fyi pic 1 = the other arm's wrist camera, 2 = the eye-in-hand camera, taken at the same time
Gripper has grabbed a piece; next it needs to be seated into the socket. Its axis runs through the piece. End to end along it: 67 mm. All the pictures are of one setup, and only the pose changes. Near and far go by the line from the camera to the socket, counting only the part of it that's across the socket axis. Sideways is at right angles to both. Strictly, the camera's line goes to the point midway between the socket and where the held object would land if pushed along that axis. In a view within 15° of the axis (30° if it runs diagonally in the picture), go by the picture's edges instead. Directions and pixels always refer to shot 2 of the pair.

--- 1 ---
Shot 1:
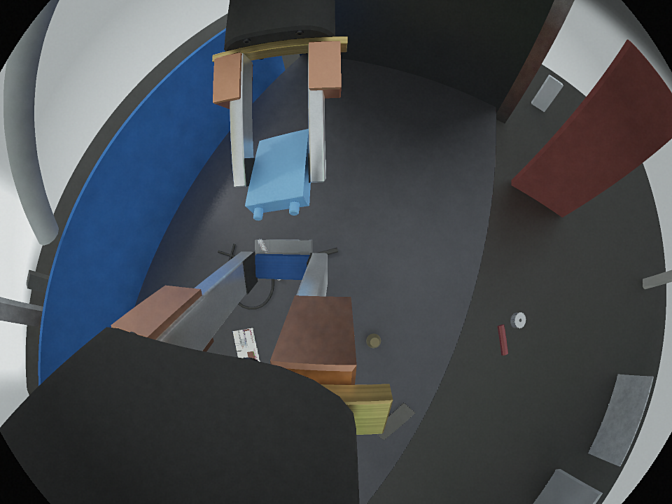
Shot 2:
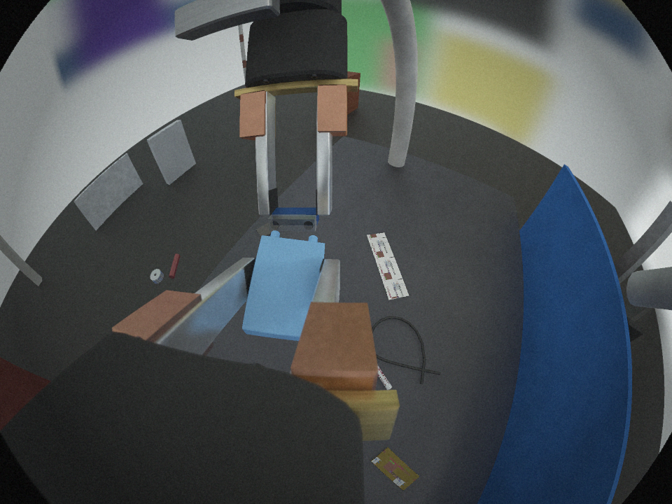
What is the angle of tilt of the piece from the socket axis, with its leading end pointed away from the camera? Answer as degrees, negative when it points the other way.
-22

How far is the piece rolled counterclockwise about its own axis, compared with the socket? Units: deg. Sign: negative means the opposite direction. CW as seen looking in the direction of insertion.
-12

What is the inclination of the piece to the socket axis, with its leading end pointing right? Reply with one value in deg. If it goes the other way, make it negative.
-13

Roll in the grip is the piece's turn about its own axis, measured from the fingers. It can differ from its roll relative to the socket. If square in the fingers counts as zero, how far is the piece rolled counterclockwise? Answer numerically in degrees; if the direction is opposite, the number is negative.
-12

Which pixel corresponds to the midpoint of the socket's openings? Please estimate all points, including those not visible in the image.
[291, 225]

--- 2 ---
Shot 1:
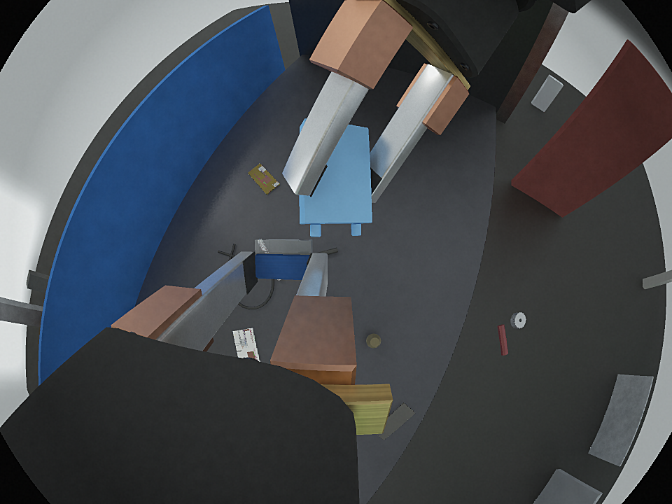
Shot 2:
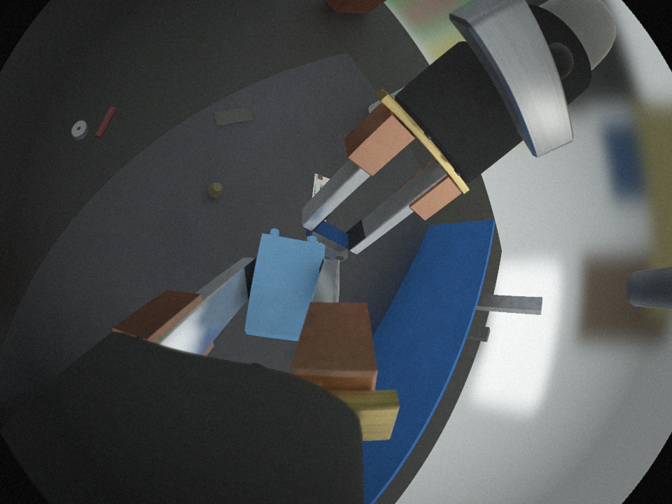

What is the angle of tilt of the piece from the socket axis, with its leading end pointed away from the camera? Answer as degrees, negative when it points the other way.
-2

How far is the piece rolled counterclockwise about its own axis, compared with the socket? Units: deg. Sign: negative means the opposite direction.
23

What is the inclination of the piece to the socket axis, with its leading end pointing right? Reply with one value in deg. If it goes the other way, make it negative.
-2

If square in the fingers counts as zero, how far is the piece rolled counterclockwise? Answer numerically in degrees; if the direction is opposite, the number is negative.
-20

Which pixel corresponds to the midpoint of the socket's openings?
[326, 252]

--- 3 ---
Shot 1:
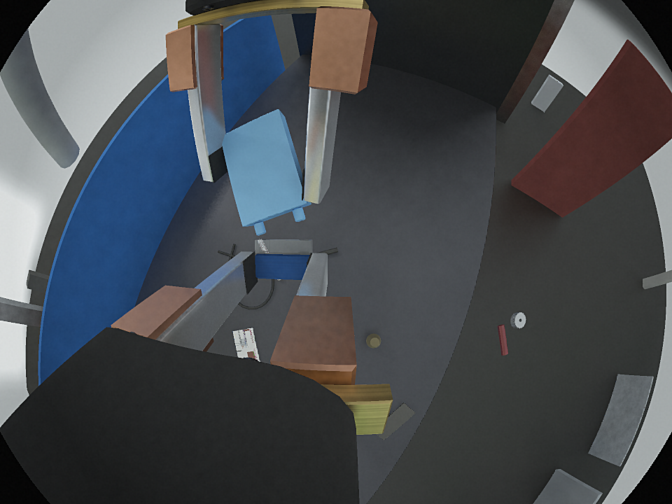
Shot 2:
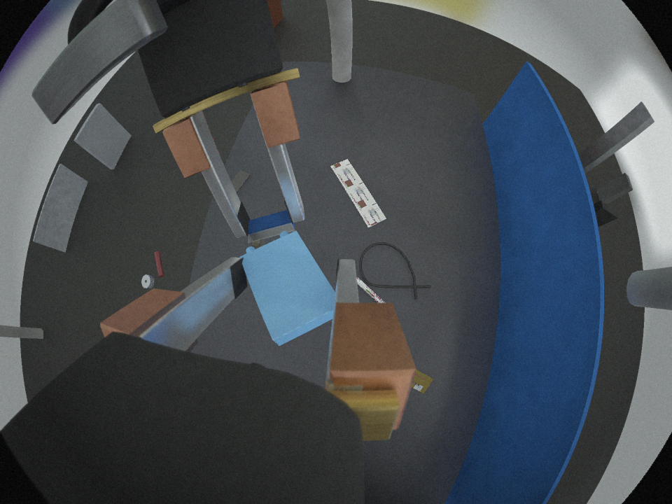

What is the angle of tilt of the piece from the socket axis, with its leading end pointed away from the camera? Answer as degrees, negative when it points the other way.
7

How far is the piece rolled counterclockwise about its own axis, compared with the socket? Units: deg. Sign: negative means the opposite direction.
-6

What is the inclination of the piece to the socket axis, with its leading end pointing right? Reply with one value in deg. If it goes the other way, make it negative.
-17

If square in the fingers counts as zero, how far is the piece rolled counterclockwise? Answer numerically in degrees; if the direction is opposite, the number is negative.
1

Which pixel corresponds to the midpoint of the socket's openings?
[271, 241]

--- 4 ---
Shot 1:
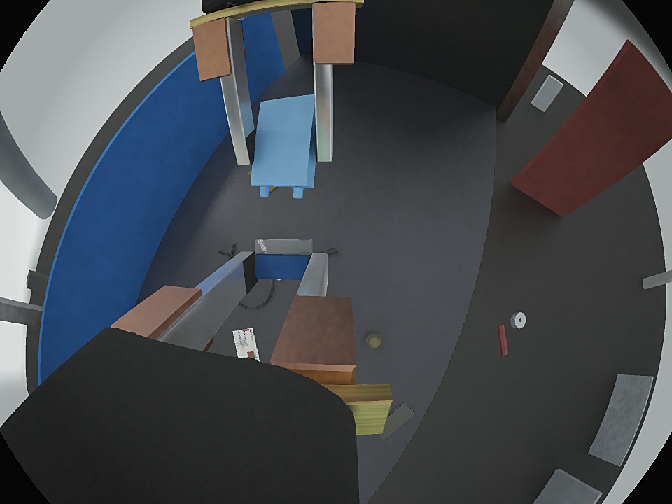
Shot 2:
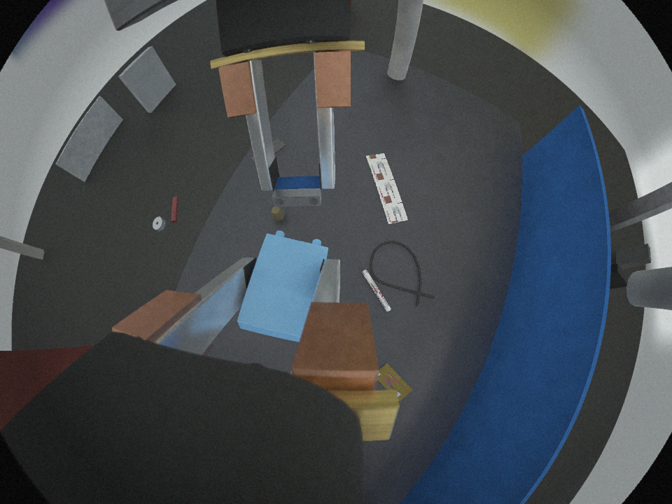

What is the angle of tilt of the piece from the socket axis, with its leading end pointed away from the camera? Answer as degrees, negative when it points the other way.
4

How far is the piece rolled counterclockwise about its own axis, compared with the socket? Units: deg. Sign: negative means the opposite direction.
-15

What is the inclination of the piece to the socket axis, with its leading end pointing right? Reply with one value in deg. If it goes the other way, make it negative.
5

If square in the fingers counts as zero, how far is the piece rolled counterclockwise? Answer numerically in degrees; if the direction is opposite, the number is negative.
-15

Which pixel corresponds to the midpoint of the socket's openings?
[296, 201]

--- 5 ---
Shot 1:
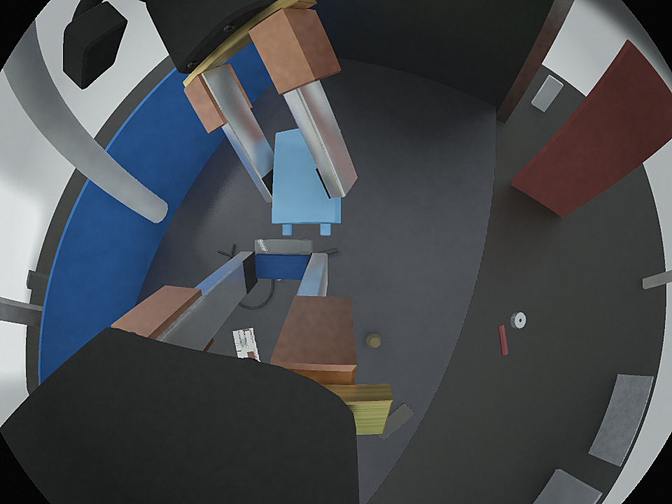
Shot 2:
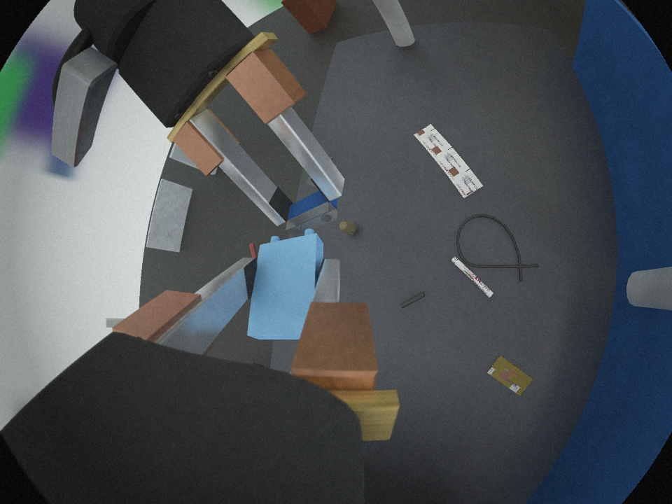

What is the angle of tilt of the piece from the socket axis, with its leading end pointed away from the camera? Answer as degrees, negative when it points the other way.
-1

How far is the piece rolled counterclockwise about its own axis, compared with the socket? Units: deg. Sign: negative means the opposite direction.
-16

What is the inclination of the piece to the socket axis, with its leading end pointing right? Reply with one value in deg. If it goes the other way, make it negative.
-2

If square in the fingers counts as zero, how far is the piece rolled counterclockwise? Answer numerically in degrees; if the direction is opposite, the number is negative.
16

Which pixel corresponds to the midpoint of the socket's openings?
[310, 225]
